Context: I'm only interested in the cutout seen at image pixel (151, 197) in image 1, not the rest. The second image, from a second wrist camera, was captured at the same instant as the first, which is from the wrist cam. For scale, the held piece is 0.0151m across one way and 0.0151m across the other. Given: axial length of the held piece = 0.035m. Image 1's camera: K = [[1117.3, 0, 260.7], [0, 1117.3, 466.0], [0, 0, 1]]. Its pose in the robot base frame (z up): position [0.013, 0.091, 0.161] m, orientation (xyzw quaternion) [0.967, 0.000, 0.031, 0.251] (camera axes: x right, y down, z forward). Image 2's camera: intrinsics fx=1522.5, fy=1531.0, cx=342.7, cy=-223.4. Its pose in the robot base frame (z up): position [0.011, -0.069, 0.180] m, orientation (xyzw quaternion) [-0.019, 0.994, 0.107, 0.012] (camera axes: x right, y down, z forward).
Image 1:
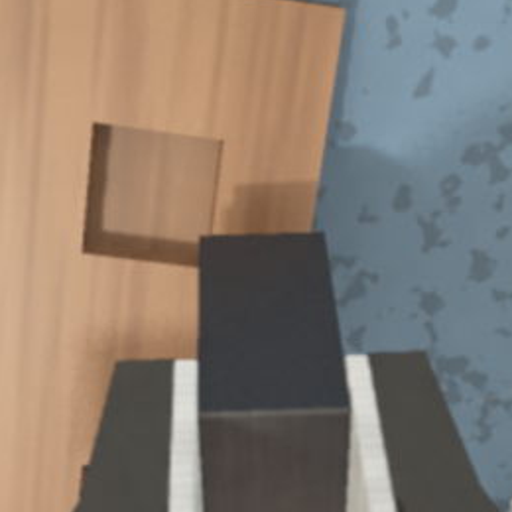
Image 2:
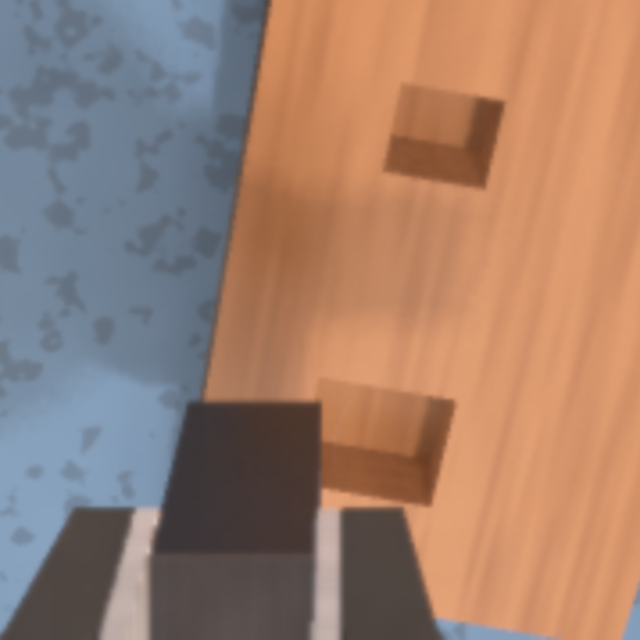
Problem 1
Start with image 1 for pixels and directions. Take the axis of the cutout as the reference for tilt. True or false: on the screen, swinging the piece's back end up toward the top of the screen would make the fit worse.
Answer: False

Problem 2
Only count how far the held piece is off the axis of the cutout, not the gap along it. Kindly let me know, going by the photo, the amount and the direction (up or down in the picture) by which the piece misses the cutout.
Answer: Down, 9 mm

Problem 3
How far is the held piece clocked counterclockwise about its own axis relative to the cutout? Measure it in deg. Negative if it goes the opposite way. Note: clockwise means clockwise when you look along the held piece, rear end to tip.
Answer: 10.0

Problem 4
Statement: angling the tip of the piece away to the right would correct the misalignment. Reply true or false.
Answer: false

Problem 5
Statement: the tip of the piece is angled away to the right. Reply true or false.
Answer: true

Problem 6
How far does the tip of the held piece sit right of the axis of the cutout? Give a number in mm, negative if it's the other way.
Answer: 14

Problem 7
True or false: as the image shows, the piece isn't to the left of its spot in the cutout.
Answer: True
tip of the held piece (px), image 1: x=262, y=285
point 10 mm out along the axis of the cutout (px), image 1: x=150, y=208
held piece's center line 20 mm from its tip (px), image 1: x=269, y=383
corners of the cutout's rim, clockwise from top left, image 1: x=92, y=121, x=223, y=140, x=207, y=269, x=81, y=253
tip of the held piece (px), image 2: x=254, y=466
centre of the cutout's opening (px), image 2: x=375, y=443
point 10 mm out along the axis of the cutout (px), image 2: x=373, y=507
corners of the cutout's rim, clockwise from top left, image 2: x=318, y=376, x=457, y=400, x=431, y=507, x=297, y=484
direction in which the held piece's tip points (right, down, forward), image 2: [0.00, 0.00, 1.00]
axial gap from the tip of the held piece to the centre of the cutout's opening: 14 mm
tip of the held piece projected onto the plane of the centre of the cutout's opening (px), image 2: x=266, y=377
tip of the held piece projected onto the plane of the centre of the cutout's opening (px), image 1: x=253, y=264
